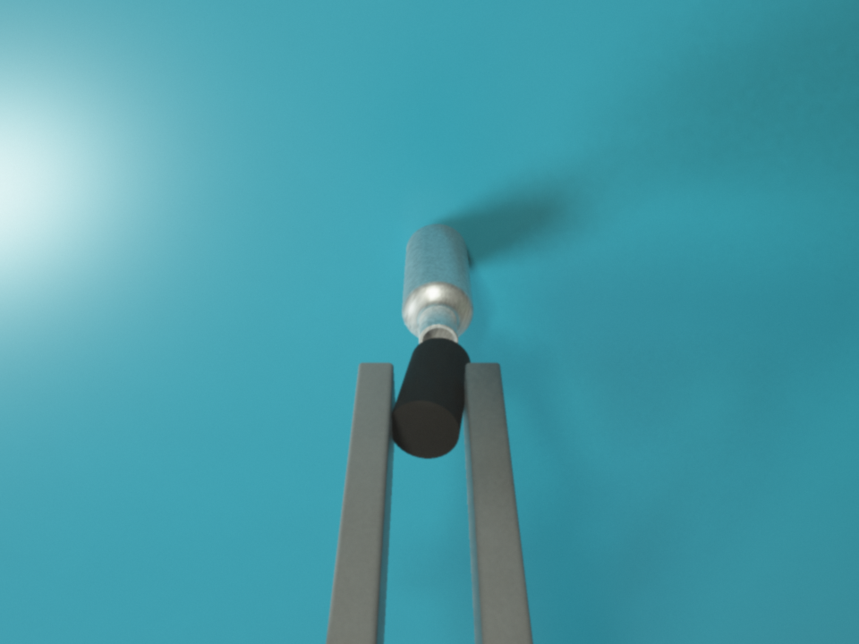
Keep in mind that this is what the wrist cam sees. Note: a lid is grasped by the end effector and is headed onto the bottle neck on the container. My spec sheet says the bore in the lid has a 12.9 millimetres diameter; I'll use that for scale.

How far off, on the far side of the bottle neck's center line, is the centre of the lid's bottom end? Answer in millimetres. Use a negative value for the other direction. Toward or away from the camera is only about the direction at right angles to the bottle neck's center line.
-10.5
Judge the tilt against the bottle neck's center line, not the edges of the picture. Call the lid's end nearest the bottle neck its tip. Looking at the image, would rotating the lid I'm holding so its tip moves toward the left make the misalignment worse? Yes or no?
No
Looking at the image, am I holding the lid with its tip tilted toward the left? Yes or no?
No
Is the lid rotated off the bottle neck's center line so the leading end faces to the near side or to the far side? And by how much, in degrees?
4.5° to the far side
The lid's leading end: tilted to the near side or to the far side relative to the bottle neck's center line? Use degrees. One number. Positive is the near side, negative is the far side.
-4.5
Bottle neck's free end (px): (438, 341)
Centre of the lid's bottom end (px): (440, 363)
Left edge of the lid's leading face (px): (410, 361)
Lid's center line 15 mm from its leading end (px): (432, 395)
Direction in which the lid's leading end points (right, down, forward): [0.15, -0.46, 0.88]
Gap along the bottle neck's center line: 26.0 mm
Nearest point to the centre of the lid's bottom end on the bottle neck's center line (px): (439, 395)
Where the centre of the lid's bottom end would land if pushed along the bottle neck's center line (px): (439, 312)
